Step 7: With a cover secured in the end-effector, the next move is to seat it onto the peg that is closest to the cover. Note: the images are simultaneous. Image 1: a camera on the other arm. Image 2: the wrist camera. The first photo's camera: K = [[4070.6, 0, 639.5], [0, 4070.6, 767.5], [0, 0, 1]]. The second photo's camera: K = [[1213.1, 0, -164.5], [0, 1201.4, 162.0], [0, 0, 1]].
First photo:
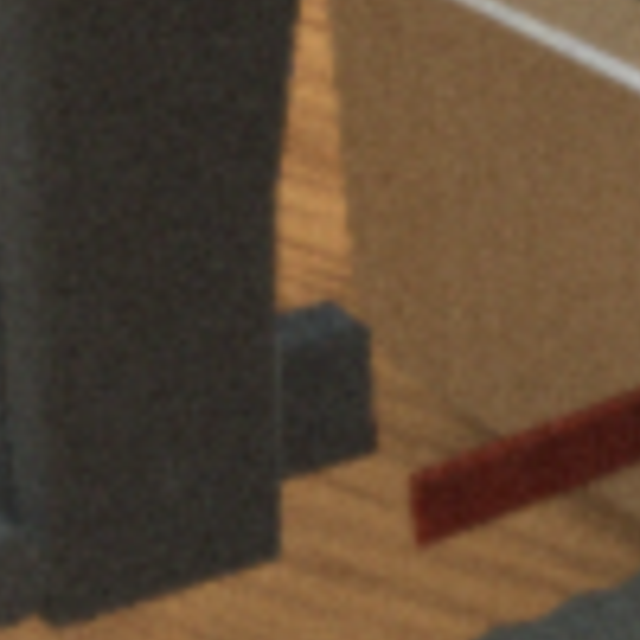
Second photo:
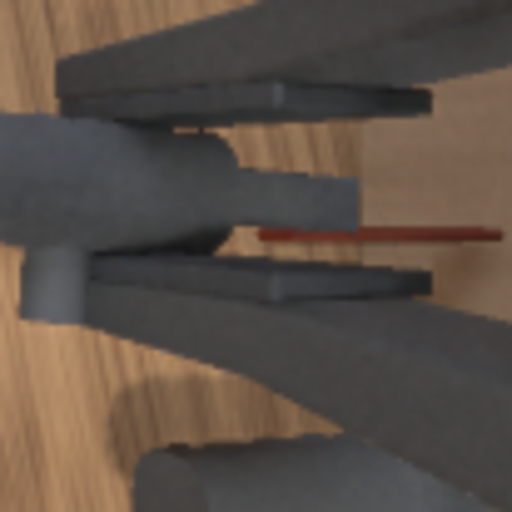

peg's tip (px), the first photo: [416, 511]
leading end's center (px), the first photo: [355, 376]
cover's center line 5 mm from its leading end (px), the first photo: [292, 394]
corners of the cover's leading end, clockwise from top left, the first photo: [331, 296], [372, 324], [380, 455], [339, 425]
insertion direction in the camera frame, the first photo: [0.80, -0.35, 0.48]
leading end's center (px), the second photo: [324, 204]
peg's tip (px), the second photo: [274, 235]
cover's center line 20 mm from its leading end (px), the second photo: [171, 192]
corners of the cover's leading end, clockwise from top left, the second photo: [291, 178], [361, 178], [359, 233], [288, 229]
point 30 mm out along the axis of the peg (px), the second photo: [46, 236]
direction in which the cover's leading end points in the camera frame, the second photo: [0.92, 0.08, 0.38]
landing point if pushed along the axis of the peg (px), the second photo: [336, 204]
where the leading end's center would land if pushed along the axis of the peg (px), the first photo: [376, 368]
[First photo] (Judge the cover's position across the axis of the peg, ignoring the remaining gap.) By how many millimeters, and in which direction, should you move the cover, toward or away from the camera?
2 mm away from the camera
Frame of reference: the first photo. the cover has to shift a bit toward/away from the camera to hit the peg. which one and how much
away, 2 mm
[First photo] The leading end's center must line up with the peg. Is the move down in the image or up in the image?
down
